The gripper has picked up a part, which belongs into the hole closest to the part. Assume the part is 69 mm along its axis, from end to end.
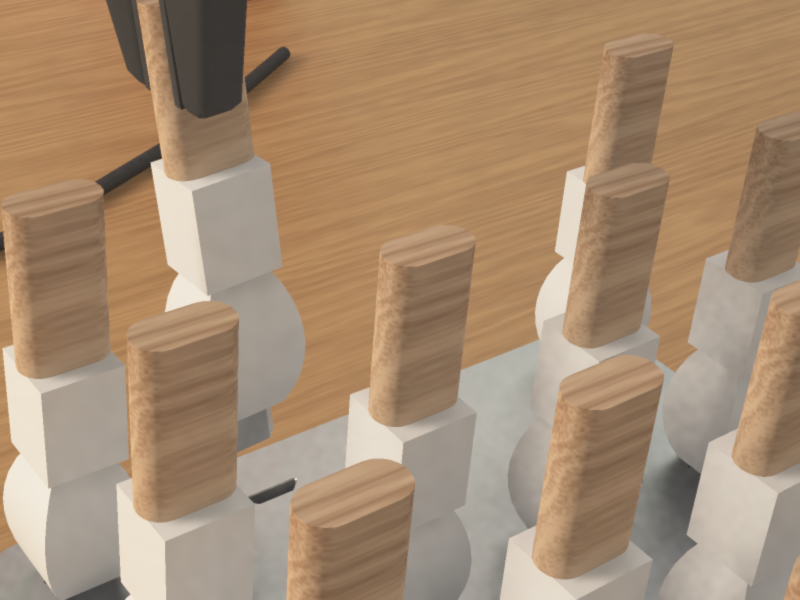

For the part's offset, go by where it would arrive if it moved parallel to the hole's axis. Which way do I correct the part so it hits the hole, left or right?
right
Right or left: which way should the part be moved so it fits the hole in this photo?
right
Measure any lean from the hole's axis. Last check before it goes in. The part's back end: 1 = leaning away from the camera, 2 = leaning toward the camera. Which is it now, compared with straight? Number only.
1
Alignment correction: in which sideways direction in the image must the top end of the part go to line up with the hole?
Right
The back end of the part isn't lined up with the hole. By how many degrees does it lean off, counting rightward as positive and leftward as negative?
-8°
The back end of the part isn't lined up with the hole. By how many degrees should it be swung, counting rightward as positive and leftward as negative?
+8°
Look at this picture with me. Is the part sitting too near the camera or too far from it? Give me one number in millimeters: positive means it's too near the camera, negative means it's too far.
+4.3 mm
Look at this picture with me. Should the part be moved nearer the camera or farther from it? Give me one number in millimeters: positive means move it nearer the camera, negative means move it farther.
-4.3 mm
